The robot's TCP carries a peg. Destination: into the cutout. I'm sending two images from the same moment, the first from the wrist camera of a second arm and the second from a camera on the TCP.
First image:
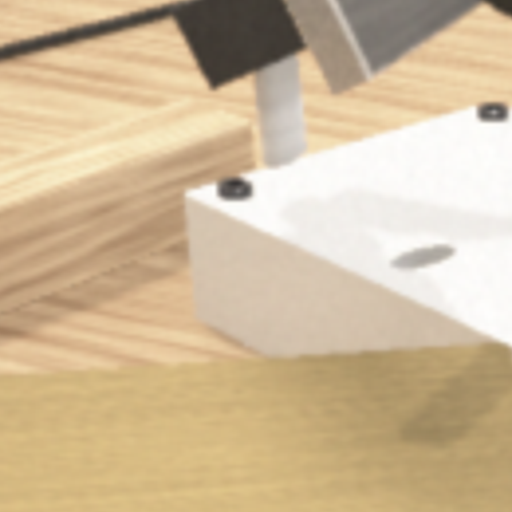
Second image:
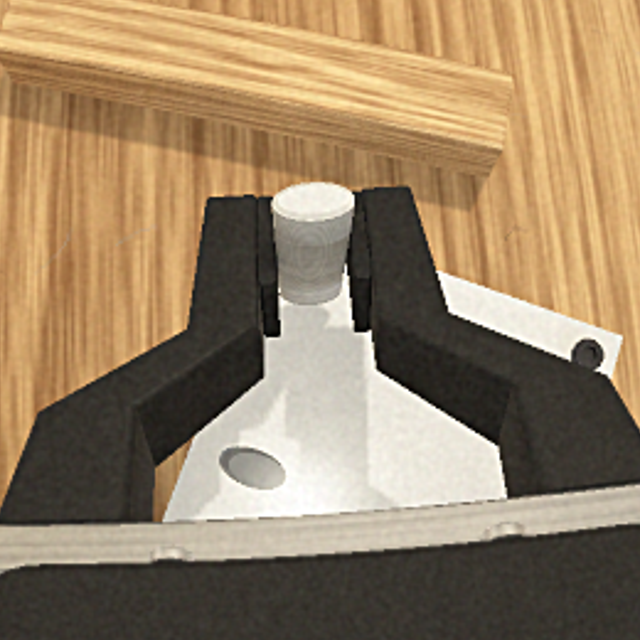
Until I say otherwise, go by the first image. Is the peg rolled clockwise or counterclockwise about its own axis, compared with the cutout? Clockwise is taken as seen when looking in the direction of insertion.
Counterclockwise
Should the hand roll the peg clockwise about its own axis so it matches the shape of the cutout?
Yes
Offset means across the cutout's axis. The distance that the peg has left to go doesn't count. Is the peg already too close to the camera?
No
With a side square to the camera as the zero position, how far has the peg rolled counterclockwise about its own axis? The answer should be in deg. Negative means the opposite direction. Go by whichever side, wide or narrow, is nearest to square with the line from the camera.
-30
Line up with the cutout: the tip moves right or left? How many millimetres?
Right, 19.6 mm
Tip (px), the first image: [285, 160]
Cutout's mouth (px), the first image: [423, 256]
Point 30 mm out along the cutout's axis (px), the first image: [418, 50]
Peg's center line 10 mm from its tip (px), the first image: [278, 94]
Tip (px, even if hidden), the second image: [310, 291]
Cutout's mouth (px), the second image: [252, 468]
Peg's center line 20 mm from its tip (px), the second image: [311, 254]
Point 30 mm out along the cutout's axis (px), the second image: [239, 459]
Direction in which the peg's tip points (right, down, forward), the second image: [-0.03, 0.32, 0.95]
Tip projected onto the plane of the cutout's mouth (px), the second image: [310, 299]
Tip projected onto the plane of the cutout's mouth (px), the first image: [287, 199]
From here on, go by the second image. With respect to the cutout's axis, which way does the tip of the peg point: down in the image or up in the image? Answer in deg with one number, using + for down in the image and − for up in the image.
3
